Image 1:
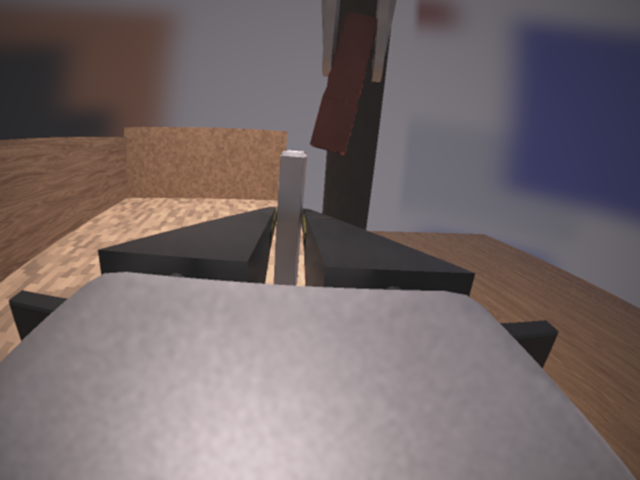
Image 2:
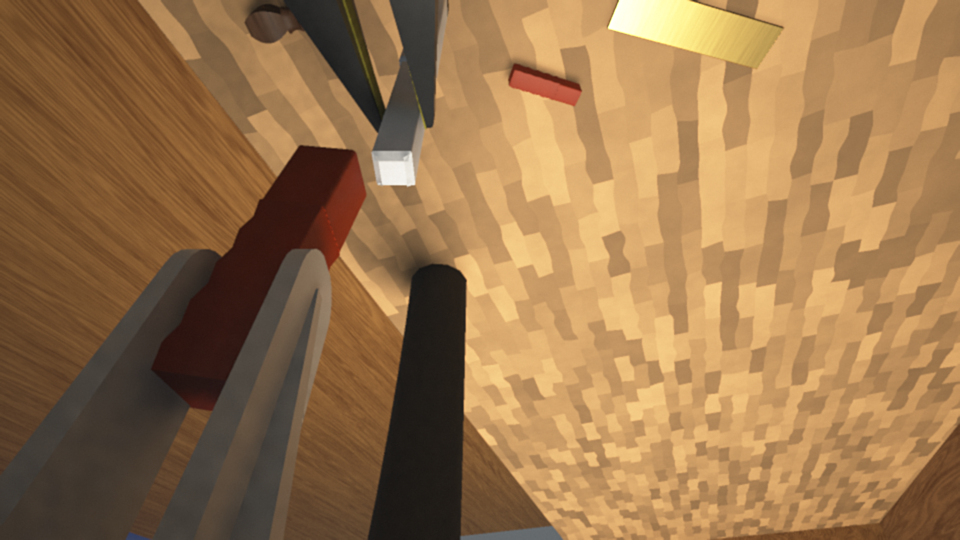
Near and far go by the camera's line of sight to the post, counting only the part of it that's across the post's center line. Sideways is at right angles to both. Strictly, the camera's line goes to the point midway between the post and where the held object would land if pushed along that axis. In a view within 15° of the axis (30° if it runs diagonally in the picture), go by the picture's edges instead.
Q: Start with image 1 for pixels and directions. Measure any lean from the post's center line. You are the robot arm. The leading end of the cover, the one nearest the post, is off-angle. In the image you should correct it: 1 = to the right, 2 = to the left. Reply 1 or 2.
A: 1
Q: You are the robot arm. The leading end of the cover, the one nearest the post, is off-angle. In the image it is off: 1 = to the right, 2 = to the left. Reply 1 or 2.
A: 2
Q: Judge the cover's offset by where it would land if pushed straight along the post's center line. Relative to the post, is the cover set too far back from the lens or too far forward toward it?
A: Too far forward toward the lens, 3 mm.
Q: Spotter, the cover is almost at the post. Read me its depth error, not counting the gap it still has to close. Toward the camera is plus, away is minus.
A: +3 mm
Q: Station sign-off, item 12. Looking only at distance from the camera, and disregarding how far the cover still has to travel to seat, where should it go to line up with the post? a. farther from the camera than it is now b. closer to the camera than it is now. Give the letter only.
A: a
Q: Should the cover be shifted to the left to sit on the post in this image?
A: Yes
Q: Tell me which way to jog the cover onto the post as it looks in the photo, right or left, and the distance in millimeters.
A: Left, 15 millimeters
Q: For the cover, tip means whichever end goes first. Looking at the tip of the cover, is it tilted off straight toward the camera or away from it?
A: Toward
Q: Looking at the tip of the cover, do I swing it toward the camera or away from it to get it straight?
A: Away
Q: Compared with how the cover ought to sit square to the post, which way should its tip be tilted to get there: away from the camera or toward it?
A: Away from the camera
